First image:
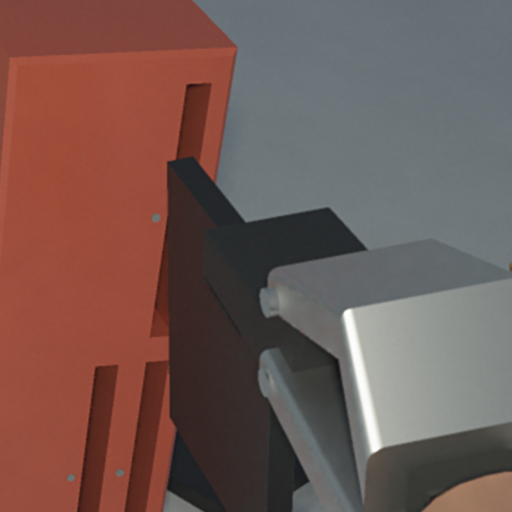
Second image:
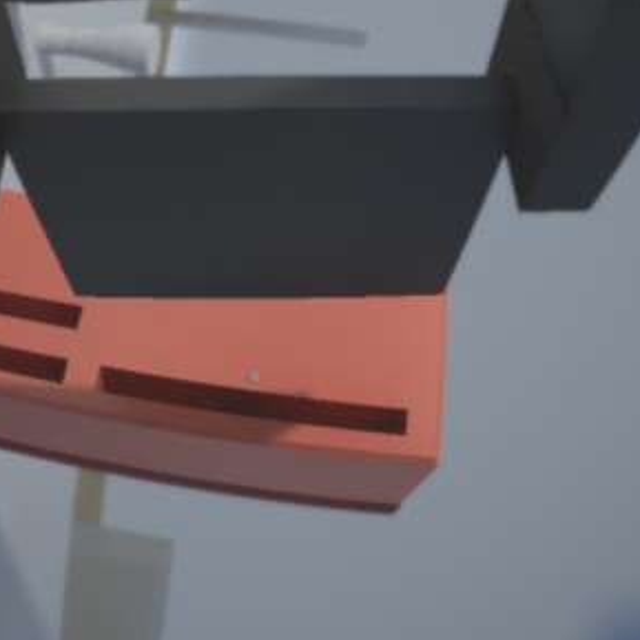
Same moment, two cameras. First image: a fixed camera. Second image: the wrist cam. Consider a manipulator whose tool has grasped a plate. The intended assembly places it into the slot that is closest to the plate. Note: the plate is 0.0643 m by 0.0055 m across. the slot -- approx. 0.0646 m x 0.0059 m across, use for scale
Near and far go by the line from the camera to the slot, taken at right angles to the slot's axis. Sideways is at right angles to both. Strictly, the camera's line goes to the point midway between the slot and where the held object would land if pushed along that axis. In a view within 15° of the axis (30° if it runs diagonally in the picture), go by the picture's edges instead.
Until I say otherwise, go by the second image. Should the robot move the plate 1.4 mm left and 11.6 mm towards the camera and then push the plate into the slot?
No. Twist the plate 9° clockwise, as seen from its tail end. Then make that move, and push it straight in.
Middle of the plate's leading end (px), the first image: x=180, y=292
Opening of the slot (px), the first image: x=179, y=215
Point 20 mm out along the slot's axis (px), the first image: x=211, y=259
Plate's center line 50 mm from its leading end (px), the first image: x=276, y=432
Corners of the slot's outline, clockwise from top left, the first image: x=186, y=84, x=212, y=82, x=173, y=335, x=149, y=337
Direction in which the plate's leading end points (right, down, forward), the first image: [-0.23, -0.55, 0.80]
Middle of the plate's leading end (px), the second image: x=259, y=285
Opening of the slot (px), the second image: x=250, y=403
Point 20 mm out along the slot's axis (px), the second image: x=250, y=371
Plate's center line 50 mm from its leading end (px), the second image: x=255, y=105
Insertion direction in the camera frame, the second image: [0.00, 0.61, 0.80]
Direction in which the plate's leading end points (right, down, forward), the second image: [0.01, 0.60, 0.80]
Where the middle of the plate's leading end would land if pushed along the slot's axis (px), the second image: x=257, y=351
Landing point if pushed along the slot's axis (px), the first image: x=130, y=220
